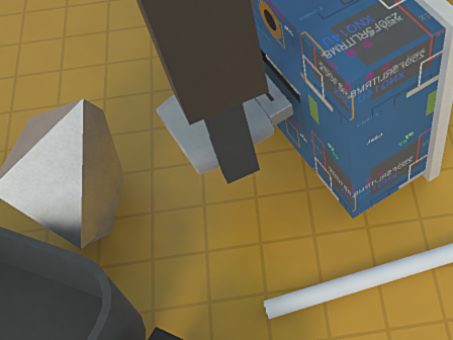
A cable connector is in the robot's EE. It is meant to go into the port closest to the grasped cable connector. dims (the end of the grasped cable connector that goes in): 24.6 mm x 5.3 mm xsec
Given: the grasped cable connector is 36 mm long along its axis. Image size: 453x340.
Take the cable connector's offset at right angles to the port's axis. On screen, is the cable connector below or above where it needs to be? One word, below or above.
below
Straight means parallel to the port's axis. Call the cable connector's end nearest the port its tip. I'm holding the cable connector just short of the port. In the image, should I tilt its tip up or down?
Down
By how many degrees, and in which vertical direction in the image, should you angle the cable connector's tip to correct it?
2° down
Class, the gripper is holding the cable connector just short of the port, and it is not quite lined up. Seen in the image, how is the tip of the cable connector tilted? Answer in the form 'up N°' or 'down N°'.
up 2°
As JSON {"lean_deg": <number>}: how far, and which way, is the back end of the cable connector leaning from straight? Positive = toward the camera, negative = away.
{"lean_deg": -2}
